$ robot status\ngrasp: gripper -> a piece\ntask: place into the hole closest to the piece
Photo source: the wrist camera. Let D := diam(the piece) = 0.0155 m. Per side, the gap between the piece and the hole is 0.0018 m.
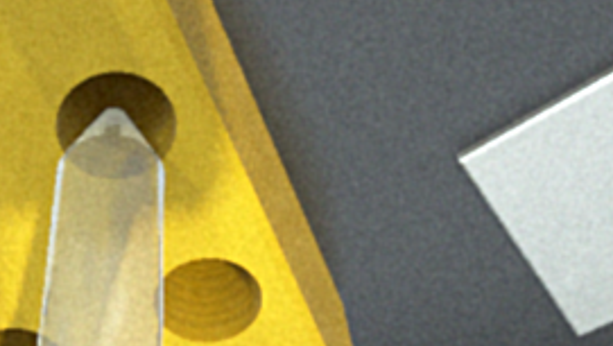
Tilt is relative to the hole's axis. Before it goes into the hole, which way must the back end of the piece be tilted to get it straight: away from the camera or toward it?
The back end must be tilted 8.2° toward the camera.

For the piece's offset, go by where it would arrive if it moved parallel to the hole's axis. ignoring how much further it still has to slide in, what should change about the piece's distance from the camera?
make it farther
